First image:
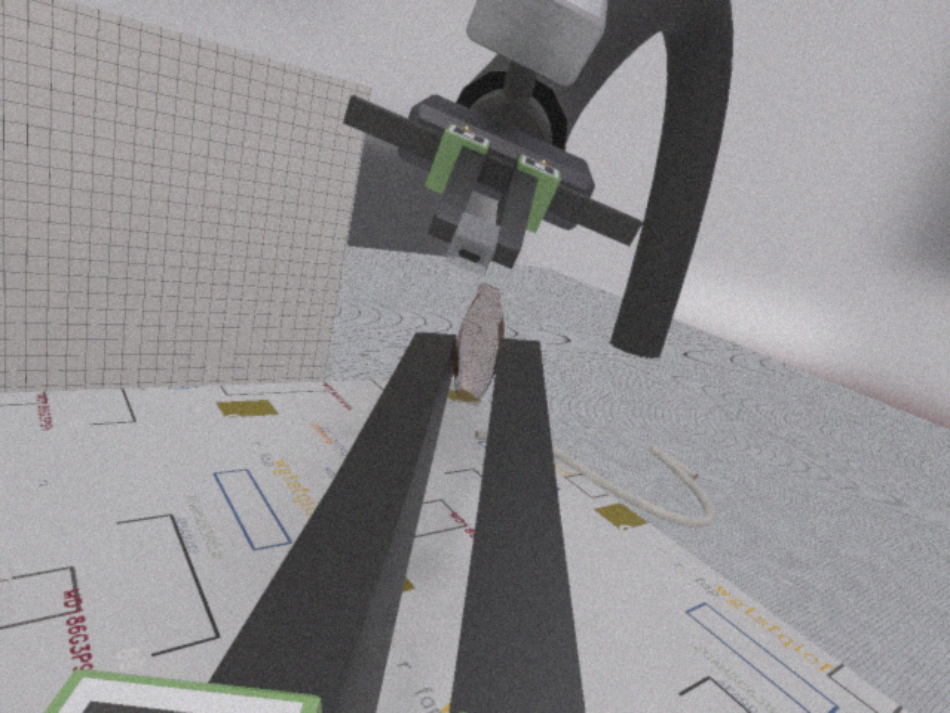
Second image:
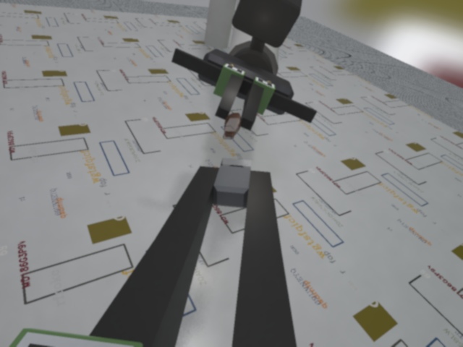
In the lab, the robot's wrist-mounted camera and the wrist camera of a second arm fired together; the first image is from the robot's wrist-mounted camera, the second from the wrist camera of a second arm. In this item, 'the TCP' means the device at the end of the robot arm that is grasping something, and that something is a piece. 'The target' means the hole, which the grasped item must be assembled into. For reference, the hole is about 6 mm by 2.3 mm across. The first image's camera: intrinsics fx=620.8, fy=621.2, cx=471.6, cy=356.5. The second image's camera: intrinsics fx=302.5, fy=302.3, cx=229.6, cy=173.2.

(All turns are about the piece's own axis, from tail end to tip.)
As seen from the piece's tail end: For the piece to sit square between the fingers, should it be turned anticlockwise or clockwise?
Anticlockwise
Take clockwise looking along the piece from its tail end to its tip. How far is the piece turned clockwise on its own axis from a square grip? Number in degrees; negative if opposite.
21
